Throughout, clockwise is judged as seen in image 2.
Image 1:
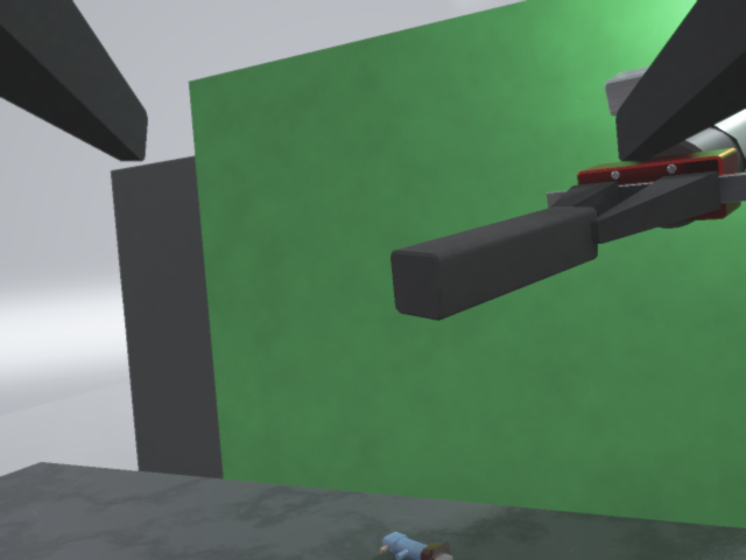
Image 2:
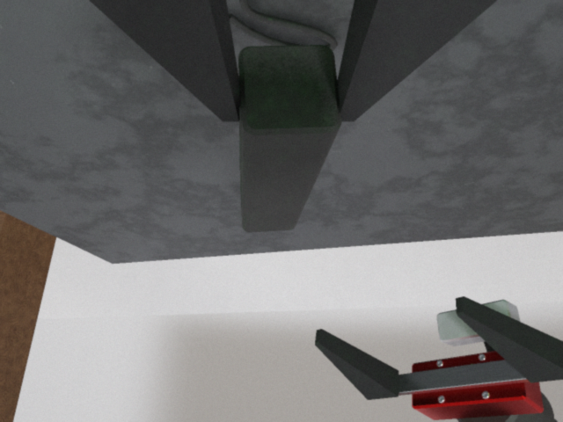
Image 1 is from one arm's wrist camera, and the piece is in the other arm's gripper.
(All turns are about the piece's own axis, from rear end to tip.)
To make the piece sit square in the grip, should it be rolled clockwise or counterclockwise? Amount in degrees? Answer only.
clockwise, 4.2°
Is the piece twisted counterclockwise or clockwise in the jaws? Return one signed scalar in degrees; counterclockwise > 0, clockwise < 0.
+4.2
